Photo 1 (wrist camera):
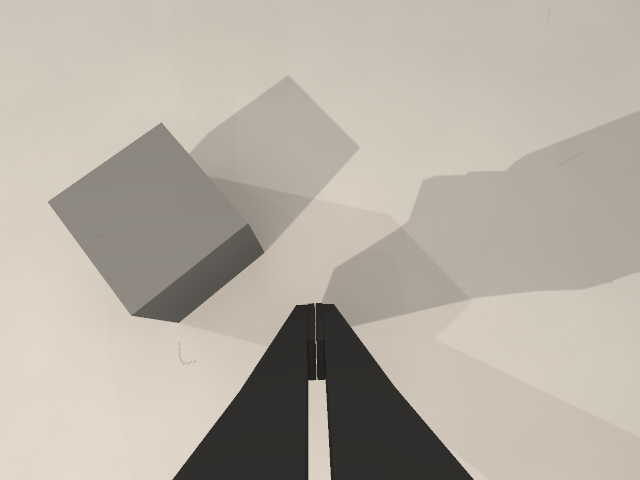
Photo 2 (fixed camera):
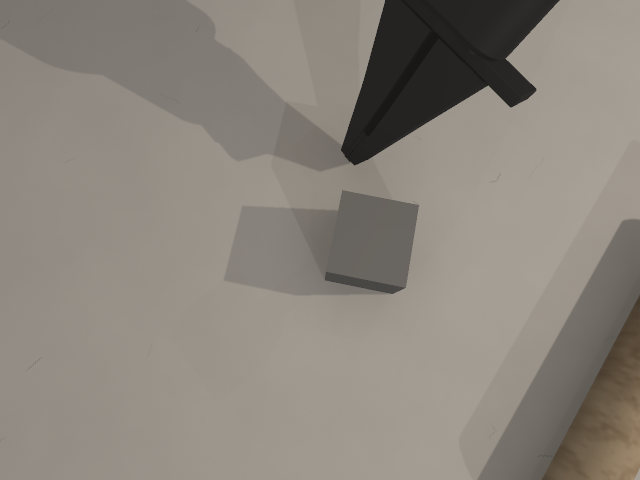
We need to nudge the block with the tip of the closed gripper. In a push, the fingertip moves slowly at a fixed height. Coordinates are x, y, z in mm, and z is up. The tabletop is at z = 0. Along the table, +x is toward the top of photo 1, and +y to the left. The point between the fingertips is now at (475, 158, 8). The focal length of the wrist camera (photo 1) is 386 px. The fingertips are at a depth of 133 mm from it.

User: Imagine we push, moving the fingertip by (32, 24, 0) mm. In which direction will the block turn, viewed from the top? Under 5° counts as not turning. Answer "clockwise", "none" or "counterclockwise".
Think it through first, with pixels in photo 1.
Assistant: The push goes from (315, 321) to (248, 233).
In photo 1, it goes mostly up.
The center of mass is at (170, 230). Projected to the push's height, it's at (181, 238).
The push's line passes right of the center of mass.
Pushing up, right of the center of mass, turns it counterclockwise.
Answer: counterclockwise

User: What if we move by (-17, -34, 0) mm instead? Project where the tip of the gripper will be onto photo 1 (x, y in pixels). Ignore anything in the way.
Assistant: (417, 375)
